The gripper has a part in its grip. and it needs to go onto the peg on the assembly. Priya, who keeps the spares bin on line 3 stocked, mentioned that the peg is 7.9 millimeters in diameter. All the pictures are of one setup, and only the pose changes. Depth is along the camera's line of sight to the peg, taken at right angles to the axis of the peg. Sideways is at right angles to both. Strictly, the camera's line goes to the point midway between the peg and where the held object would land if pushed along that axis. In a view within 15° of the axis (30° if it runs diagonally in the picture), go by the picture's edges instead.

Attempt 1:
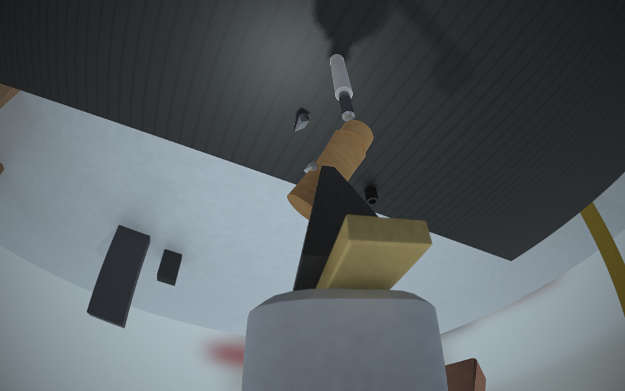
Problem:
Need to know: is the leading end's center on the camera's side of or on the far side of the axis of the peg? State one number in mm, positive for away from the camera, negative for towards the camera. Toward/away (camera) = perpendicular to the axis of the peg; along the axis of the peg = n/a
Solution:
+1.2
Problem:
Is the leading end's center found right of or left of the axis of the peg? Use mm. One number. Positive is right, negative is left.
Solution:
+3.6

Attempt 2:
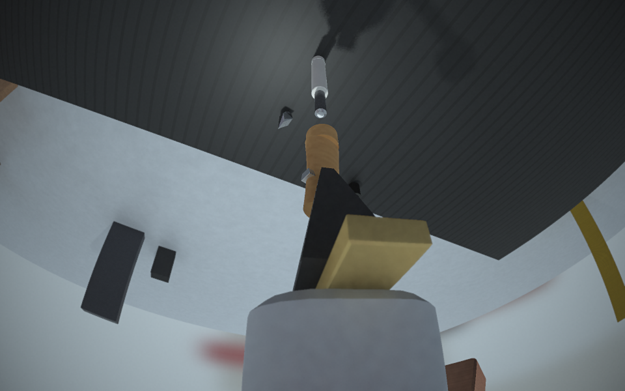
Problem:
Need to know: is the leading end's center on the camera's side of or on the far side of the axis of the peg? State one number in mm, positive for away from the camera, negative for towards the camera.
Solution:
0.0
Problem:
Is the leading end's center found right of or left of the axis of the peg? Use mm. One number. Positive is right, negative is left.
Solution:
0.0
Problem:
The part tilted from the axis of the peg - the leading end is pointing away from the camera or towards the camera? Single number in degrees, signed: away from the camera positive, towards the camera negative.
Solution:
0

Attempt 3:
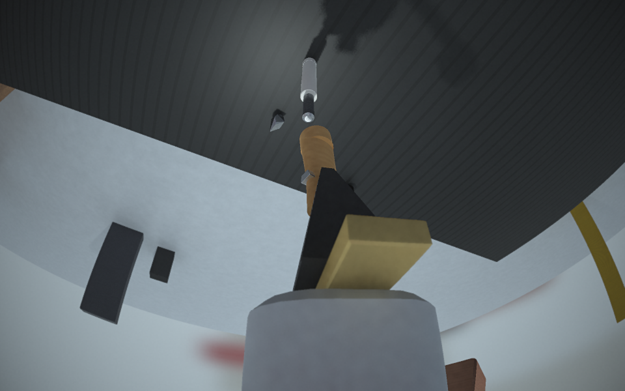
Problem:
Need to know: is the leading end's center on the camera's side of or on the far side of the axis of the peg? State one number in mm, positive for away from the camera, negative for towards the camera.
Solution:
+0.7
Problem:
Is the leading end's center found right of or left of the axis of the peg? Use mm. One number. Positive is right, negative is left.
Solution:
+4.3
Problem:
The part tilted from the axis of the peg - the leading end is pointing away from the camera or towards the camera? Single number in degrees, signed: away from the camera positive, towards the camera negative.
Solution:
+1

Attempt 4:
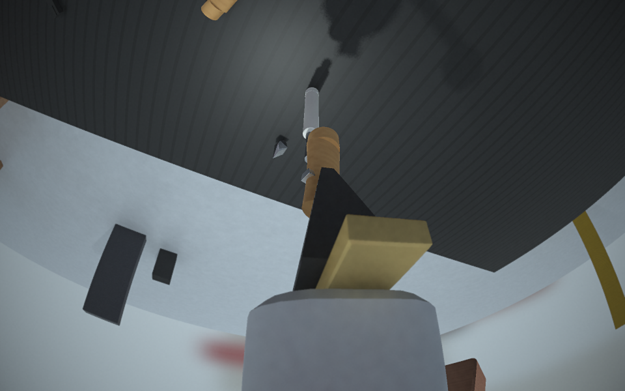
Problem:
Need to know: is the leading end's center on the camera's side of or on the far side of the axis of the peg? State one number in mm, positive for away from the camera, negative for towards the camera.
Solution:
-24.4
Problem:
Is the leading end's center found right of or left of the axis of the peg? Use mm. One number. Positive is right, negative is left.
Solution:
+8.2
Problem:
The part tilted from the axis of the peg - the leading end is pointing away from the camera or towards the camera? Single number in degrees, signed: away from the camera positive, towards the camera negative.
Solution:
+3

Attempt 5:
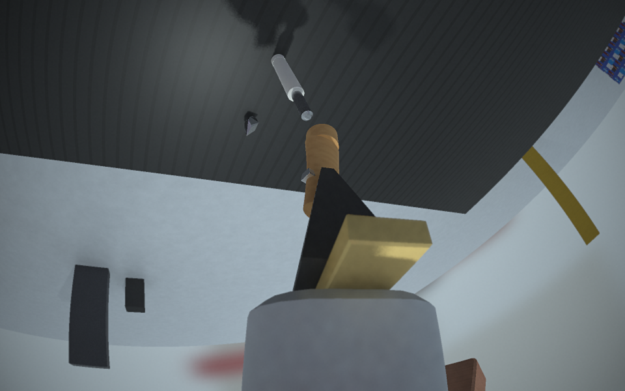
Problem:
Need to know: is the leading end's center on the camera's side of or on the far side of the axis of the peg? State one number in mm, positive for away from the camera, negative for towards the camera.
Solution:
+1.4
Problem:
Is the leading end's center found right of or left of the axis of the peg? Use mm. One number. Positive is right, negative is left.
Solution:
+2.0
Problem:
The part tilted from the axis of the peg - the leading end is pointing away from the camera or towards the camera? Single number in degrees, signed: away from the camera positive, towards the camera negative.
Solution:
+9

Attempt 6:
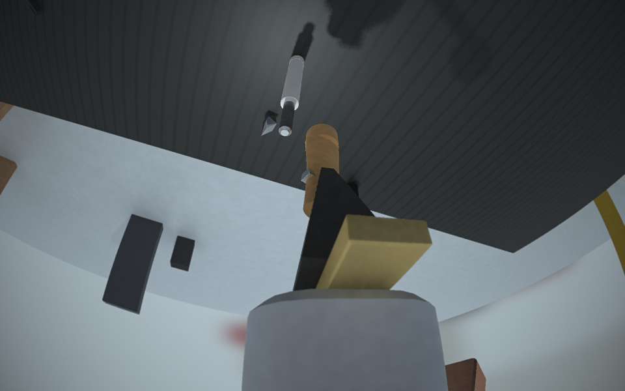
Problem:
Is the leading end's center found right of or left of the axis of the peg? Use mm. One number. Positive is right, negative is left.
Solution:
+21.7
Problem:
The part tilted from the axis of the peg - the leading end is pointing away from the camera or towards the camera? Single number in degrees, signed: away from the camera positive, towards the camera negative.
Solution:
+4

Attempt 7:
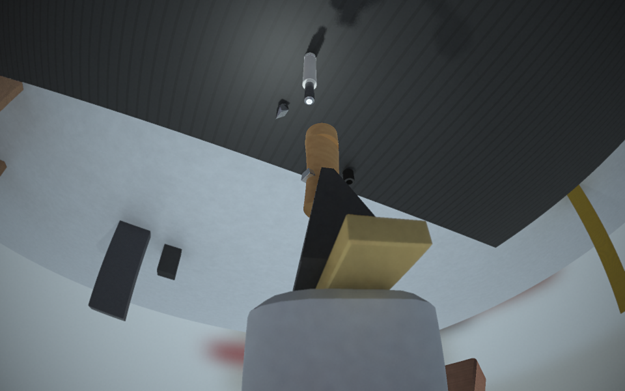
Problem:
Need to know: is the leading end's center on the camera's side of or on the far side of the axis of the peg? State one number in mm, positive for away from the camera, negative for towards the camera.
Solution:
-8.9
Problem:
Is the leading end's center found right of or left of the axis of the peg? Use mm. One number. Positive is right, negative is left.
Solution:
+7.8
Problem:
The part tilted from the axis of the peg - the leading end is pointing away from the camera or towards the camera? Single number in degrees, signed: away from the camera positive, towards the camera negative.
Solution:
0

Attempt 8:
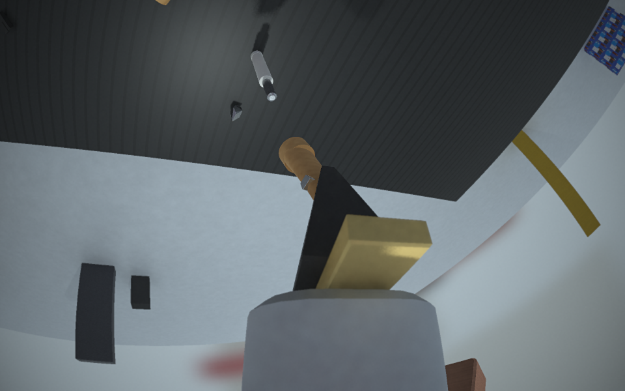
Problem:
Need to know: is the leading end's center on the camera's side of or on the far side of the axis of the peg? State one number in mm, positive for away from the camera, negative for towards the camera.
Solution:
-1.6
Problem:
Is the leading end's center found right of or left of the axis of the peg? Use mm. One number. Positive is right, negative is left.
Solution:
+0.6
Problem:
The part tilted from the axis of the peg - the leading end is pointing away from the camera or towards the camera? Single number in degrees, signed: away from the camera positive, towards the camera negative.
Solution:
+8
